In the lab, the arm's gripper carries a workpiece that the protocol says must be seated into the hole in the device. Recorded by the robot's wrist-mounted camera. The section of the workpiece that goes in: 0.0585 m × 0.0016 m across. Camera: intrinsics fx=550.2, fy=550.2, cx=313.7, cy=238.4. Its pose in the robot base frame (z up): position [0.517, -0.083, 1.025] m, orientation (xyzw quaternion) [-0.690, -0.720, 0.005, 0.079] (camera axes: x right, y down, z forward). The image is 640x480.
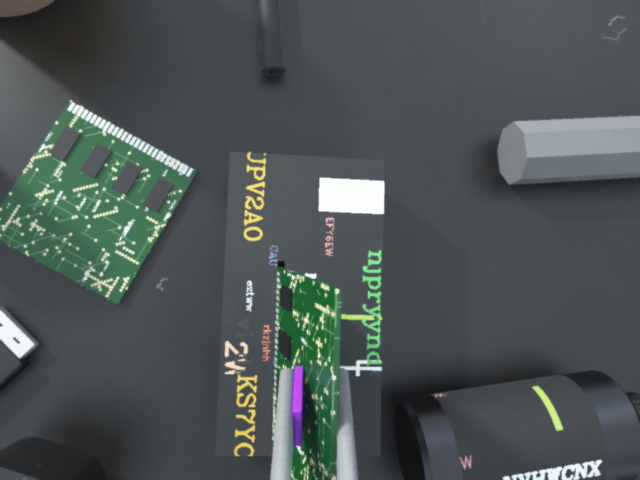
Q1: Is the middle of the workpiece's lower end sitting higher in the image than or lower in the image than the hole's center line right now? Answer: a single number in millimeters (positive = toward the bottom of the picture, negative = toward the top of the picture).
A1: 2
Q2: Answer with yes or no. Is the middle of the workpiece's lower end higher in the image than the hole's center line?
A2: no
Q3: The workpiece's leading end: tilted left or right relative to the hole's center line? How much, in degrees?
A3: left, 10°
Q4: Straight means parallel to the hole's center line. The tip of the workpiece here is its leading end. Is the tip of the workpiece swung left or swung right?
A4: It's swung left.
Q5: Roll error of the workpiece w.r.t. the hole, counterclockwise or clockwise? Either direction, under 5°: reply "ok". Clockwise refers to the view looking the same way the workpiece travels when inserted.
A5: ok
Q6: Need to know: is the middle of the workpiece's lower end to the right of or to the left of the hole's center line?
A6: left
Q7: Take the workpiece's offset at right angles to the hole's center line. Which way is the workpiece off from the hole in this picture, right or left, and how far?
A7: Left, 1 mm
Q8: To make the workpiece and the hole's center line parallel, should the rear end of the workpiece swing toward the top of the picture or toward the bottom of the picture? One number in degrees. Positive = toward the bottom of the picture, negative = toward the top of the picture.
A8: -8
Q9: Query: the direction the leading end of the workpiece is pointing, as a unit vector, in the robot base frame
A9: [-0.13, -0.18, -0.98]
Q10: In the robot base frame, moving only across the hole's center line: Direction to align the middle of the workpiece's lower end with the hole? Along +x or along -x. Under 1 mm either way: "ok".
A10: -x
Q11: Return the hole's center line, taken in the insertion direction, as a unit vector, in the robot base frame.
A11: [0.00, 0.00, -1.00]
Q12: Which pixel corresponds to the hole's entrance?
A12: (278, 347)
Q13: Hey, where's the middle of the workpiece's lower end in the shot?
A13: (276, 355)
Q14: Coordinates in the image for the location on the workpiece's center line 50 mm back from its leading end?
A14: (319, 402)
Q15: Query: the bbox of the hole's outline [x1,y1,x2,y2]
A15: [271, 260, 285, 438]
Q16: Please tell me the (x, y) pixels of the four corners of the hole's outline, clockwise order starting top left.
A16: (277, 260), (285, 261), (279, 438), (271, 438)
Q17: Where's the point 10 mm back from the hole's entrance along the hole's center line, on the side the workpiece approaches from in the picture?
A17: (279, 350)
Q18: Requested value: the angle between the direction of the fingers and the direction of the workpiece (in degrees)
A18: 27°
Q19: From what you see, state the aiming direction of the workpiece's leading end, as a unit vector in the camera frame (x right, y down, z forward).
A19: [-0.27, -0.03, 0.96]
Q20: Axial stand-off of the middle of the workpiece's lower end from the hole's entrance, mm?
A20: Can't tell exactly when looking along the axis: about 2 to 23 mm. A side view would help.
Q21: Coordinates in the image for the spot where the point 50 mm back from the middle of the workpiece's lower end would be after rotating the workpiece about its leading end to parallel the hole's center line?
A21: (285, 374)
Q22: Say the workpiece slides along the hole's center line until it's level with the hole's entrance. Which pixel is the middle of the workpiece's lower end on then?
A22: (276, 353)
